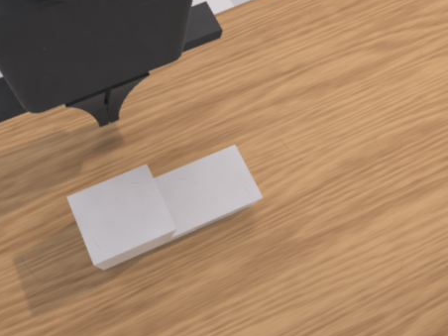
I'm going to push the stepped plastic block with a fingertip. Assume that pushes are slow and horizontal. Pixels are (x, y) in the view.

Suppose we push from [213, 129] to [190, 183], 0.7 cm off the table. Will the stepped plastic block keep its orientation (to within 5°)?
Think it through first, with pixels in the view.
In the view, it goes mostly down.
The center of mass is at [151, 211]. Projected to the push's height, it's at [150, 216].
The push's line passes right of the center of mass.
Pushing down, right of the center of mass, turns it clockwise.
Answer: No.
